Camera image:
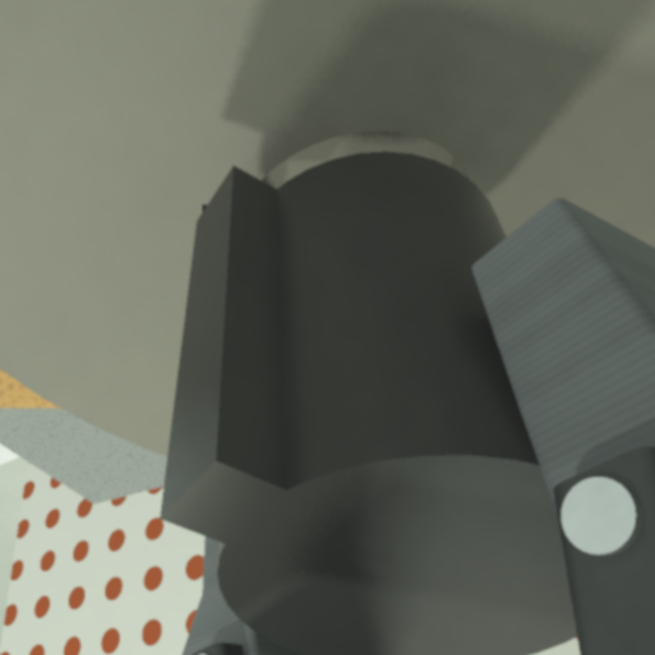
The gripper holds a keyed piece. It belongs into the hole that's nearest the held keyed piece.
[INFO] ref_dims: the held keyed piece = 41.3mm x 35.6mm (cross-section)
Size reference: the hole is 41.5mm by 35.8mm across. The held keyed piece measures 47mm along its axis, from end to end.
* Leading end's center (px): (362, 273)
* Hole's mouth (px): (352, 229)
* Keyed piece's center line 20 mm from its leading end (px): (381, 375)
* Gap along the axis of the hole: 15.0 mm
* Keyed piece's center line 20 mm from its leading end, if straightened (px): (388, 395)
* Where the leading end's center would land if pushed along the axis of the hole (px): (347, 200)

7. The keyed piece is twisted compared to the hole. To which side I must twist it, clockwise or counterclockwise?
Counterclockwise

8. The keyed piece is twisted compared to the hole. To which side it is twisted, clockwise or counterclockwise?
Clockwise

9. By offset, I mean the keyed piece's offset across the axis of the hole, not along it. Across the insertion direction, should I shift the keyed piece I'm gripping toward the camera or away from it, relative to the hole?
I should shift it away from the camera.

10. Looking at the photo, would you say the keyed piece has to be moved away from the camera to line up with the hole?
Yes

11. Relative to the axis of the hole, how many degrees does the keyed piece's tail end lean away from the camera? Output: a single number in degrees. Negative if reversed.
-11

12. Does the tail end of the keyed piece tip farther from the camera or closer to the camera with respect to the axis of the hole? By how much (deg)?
11° closer

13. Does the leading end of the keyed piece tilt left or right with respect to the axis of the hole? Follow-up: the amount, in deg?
1° right
